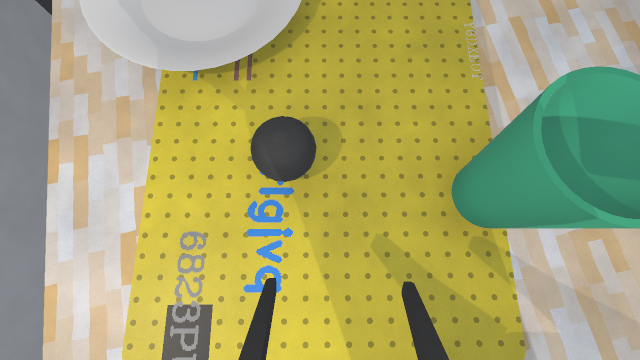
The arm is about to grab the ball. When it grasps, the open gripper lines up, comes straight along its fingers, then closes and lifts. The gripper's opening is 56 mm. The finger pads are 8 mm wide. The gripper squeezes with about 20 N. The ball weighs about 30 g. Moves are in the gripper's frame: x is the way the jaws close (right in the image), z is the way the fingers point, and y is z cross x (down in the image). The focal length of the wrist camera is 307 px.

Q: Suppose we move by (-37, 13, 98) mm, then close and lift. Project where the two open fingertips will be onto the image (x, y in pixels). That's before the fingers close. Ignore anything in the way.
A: (245, 188) and (320, 190)

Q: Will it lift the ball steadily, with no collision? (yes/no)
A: no

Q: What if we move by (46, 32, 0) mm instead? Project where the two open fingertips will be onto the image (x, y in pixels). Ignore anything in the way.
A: (372, 330) and (485, 333)

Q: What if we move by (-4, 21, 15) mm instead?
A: (274, 289) and (381, 291)

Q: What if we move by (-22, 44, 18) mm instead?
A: (245, 310) and (344, 313)

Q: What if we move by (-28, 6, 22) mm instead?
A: (228, 256) and (336, 259)

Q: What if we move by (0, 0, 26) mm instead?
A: (283, 243) and (391, 245)

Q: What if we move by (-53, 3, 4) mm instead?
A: (161, 278) and (283, 281)

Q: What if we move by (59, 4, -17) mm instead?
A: (417, 327) and (555, 330)
